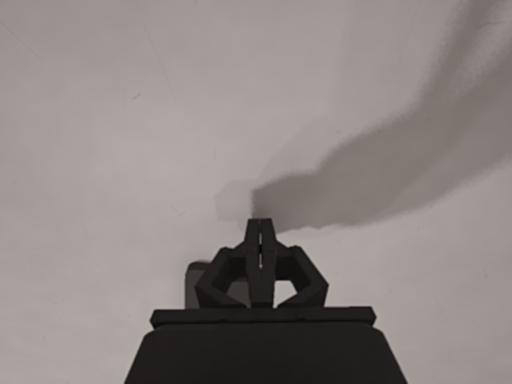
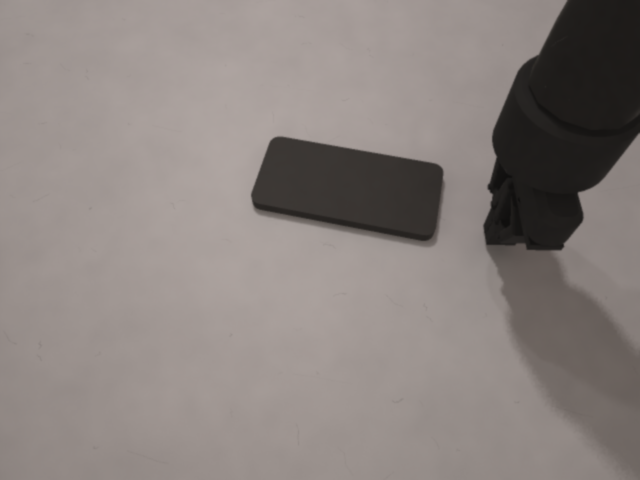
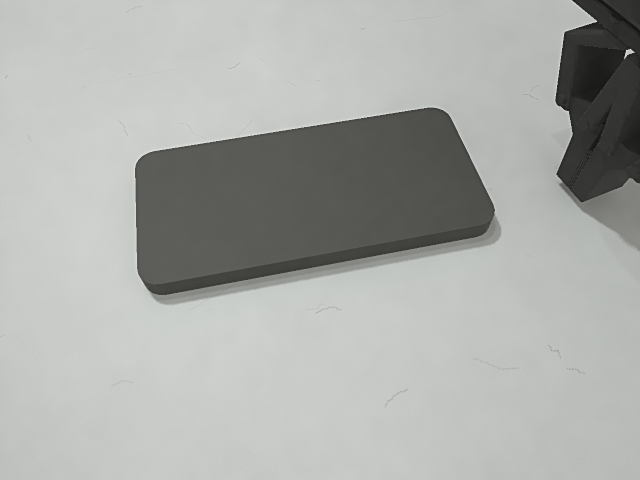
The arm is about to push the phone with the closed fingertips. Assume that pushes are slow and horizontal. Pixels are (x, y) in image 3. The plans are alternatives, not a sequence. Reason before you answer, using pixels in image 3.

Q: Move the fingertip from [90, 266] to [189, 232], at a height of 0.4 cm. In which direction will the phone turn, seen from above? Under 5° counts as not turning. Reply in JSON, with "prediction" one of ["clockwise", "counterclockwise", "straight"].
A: Center of mass: [309, 192]
The line of the push goes through the center of mass.
That leaves almost no lever to turn it.
Answer: {"prediction": "straight"}

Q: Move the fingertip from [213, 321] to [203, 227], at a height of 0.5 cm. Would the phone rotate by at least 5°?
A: Center of mass: [309, 192]
Looking along the push, its line passes 4.7 cm left of the center of mass.
Pushing on the left turns it clockwise.
Answer: Yes.

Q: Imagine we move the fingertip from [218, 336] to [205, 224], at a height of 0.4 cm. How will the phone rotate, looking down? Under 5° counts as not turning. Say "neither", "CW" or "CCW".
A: Center of mass: [309, 192]
Looking along the push, its line passes 4.6 cm left of the center of mass.
Pushing on the left turns it clockwise.
Answer: CW

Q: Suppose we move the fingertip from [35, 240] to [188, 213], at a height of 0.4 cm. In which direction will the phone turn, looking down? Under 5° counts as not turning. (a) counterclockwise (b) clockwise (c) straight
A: Center of mass: [309, 192]
The line of the push goes through the center of mass.
That leaves almost no lever to turn it.
Answer: c

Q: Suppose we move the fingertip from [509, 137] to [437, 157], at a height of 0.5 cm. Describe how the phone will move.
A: Center of mass: [309, 192]
The line of the push goes through the center of mass.
That leaves almost no lever to turn it.
Answer: It slides along with almost no turn.
